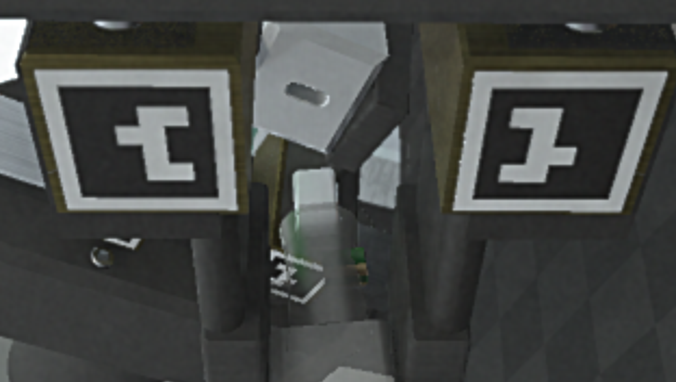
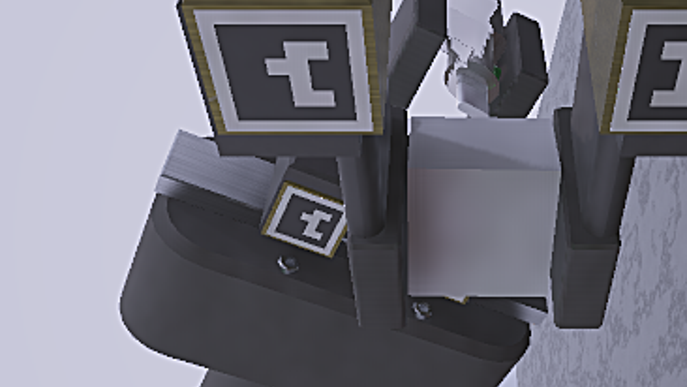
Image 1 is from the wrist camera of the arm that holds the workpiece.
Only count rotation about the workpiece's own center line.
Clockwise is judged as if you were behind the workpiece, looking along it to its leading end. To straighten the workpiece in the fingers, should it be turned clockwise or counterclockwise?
clockwise
